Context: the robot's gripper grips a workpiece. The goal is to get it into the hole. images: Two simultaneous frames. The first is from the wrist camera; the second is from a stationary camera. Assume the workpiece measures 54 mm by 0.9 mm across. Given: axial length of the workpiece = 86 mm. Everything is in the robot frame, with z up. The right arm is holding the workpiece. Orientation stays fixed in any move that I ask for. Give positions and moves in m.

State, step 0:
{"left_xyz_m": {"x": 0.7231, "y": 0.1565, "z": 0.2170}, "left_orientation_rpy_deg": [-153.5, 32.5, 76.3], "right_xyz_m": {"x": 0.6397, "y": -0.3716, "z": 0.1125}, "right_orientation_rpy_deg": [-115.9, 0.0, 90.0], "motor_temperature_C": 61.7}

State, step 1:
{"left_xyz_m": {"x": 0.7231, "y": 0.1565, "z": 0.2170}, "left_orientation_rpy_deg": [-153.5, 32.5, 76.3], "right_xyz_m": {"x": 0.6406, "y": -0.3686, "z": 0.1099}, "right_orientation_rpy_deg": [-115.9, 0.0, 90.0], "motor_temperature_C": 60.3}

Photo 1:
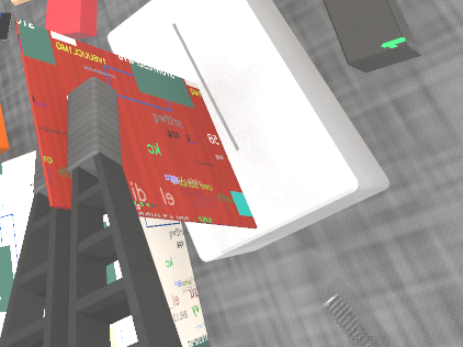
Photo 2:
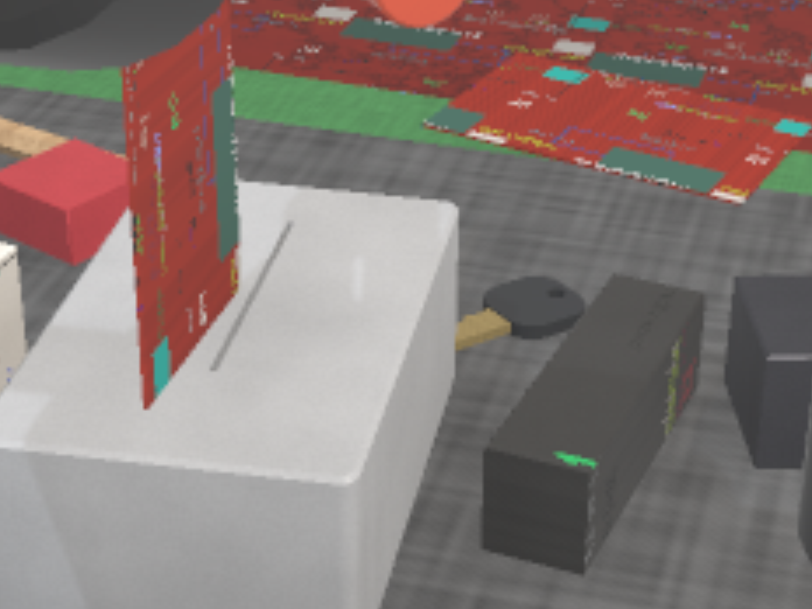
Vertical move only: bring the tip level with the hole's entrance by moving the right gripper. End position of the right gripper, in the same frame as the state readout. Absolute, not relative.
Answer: {"x": 0.6406, "y": -0.3686, "z": 0.1059}
